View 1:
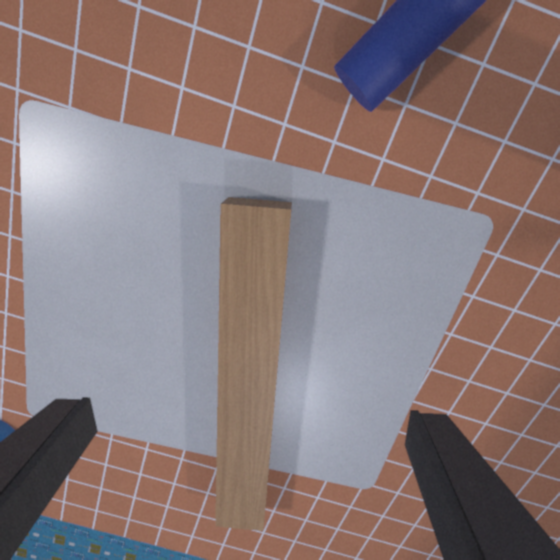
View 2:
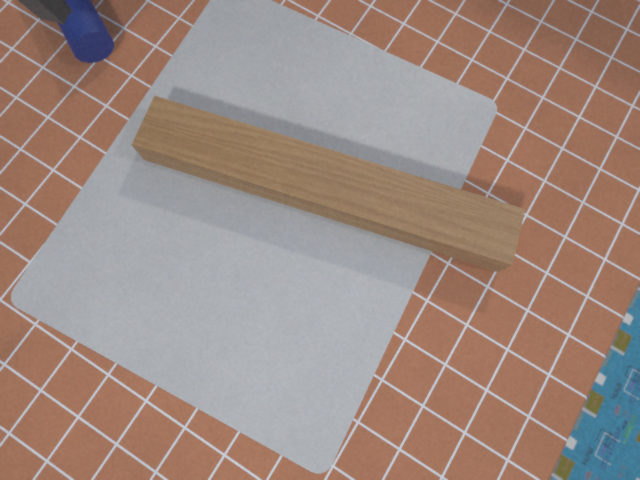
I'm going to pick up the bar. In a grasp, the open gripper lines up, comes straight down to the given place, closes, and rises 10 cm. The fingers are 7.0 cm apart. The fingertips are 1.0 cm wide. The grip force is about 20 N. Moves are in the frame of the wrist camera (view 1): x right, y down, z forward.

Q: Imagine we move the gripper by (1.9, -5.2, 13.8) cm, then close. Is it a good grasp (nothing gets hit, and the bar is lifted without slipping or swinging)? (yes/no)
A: no

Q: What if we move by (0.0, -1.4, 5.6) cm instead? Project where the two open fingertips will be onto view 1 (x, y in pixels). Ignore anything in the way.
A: (168, 323) and (354, 328)

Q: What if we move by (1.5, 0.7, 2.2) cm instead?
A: (187, 409) and (434, 419)

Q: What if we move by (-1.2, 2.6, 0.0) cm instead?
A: (43, 525) and (352, 542)

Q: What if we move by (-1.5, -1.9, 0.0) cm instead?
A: (27, 331) and (336, 340)

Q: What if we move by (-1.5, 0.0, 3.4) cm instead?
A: (102, 375) and (322, 383)

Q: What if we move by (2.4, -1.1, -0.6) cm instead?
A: (194, 374) and (535, 386)

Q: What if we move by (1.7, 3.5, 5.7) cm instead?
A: (213, 451) and (398, 459)

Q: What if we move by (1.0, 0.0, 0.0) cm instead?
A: (138, 413) and (451, 426)
